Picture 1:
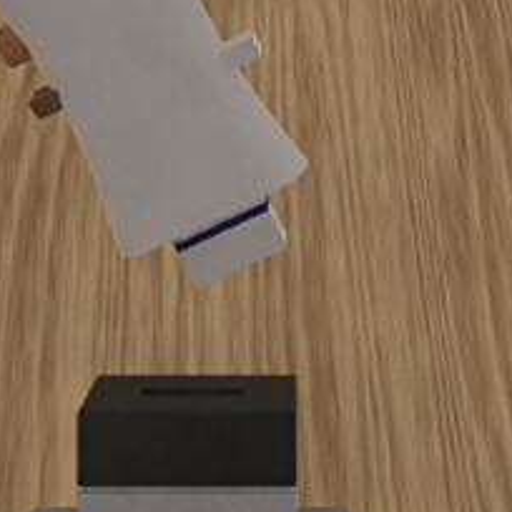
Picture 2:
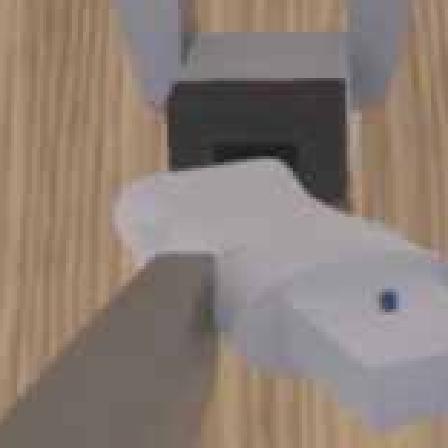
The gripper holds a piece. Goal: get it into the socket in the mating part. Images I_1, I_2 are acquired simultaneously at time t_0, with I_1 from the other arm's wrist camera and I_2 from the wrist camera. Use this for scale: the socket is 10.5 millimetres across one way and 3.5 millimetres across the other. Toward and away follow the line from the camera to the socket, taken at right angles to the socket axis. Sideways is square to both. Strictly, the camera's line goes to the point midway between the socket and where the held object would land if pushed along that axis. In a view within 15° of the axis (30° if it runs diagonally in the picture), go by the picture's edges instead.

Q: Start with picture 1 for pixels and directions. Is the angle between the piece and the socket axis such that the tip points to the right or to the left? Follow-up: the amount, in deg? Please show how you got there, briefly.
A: Tip at [243, 262]
20 mm back along its center line: [147, 85]
If it were straight, that would be at [242, 58]
The difference has a component of 94.2 px to the left
At about 10.48 px/mm, that's 94.2 / 10.48 = 9.0 mm
Its tail end leans asin(9.0 / 20) = 27° that way, so its tip points to the right
Answer: 27 degrees right
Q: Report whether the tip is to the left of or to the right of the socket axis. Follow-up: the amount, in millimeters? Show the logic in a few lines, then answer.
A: Tip at [243, 262], socket at [192, 391]
Gap along the axis ≈ 13.3 mm
Pushed straight in, it lands at [243, 396]
Its miss has a component of 51.5 px to the right
Scale that way ≈ 10.06 px/mm
Offset = 51.5 / 10.06 = 5.1 mm
Answer: 5.1 mm right
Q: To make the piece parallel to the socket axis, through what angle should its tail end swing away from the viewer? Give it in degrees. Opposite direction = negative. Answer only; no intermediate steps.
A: +10
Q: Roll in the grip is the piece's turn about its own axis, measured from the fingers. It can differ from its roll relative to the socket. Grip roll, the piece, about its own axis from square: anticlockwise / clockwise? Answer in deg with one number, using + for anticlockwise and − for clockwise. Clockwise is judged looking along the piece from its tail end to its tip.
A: +3
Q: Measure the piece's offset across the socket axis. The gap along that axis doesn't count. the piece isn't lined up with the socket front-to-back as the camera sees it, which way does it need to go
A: back, away from the camera
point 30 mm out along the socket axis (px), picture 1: [189, 90]
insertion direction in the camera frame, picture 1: [0.00, 1.00, 0.09]
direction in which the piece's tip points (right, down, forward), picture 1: [0.44, 0.86, 0.27]
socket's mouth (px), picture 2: [255, 157]
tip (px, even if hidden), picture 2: [191, 191]
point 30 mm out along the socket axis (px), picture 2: [215, 279]
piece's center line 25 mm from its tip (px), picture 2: [260, 242]
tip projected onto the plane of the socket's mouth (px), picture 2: [210, 143]
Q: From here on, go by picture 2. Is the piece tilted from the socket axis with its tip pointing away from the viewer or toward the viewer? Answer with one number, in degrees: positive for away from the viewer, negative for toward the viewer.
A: +21
